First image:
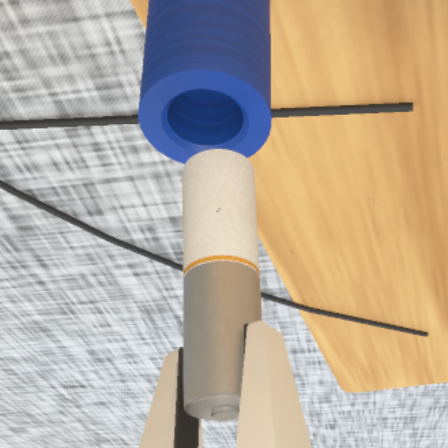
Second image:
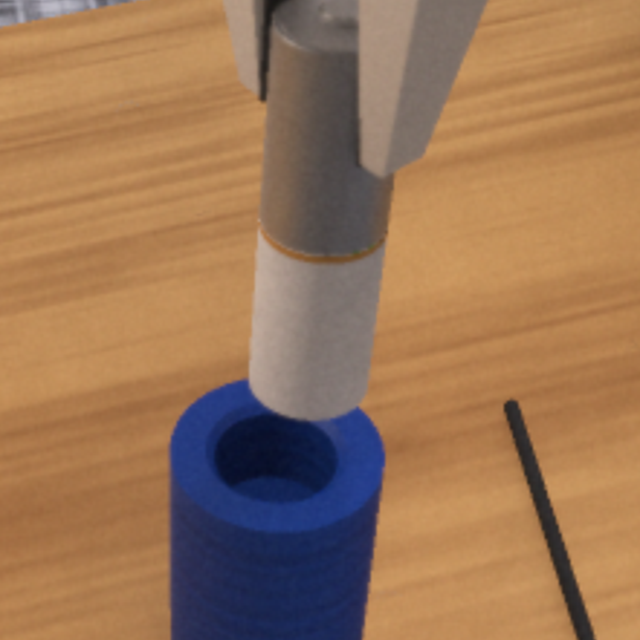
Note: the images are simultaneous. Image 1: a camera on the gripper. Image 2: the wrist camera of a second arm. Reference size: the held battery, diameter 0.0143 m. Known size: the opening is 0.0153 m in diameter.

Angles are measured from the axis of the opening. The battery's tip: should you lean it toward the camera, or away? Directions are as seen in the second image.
away

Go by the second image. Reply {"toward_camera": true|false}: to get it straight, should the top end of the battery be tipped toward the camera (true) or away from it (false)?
{"toward_camera": true}

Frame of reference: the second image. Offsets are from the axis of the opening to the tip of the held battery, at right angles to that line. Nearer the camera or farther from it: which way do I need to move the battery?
Nearer the camera.

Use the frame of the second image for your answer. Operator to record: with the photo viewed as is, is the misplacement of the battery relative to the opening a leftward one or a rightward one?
Rightward
